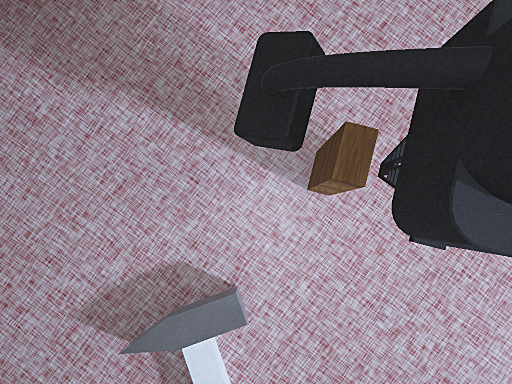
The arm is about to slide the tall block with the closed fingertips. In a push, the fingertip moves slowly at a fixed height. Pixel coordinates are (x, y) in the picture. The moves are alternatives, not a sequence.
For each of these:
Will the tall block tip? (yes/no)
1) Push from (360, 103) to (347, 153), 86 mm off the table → yes
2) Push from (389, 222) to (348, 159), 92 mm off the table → yes
